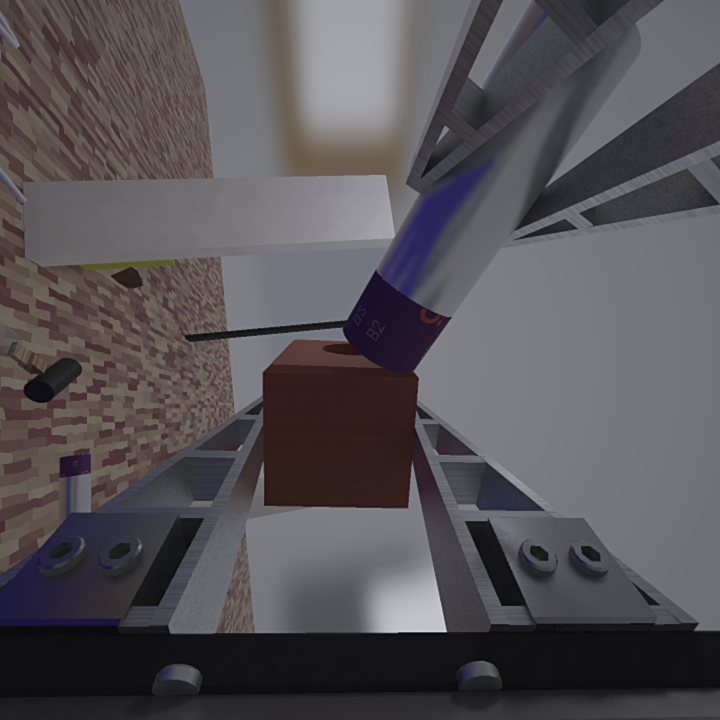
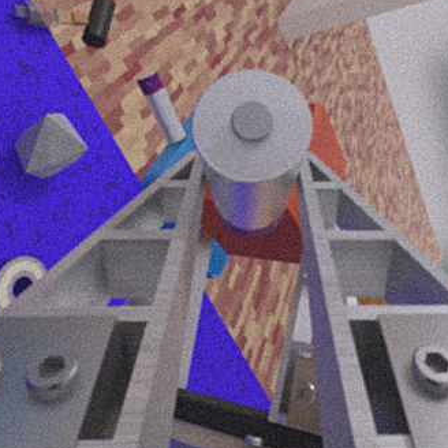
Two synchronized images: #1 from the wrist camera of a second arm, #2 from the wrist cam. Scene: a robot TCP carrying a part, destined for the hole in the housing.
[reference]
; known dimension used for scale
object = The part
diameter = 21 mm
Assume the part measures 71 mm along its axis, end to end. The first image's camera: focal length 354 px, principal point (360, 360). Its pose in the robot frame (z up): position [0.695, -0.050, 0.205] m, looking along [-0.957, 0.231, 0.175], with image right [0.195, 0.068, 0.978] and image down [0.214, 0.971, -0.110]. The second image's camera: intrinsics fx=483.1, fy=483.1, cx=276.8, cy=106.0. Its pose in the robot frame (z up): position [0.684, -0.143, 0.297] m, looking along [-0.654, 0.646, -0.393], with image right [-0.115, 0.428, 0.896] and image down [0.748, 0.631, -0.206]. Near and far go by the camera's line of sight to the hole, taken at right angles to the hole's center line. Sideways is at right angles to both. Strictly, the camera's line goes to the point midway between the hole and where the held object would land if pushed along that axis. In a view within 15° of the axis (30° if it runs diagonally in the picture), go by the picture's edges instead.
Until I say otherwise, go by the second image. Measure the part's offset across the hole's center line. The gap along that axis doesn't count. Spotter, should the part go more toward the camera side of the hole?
No

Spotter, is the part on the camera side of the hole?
Yes

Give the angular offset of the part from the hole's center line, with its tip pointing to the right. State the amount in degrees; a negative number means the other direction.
-9

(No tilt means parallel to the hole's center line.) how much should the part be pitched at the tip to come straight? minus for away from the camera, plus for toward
+29°
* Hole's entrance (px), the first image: (354, 349)
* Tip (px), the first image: (378, 348)
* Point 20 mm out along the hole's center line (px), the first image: (356, 288)
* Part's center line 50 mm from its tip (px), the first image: (507, 146)
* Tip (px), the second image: (250, 202)
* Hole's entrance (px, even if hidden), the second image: (267, 138)
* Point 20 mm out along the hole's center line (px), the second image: (246, 101)
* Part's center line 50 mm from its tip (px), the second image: (251, 155)
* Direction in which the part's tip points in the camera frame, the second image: [-0.05, 0.38, 0.92]
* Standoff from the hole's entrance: 0.006 m
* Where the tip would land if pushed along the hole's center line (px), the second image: (257, 211)
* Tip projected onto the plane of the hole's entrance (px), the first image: (377, 370)

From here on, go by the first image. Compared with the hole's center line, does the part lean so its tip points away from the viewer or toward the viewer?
Away

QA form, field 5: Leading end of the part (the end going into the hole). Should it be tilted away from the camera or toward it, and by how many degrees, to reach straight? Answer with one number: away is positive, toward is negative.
-14°
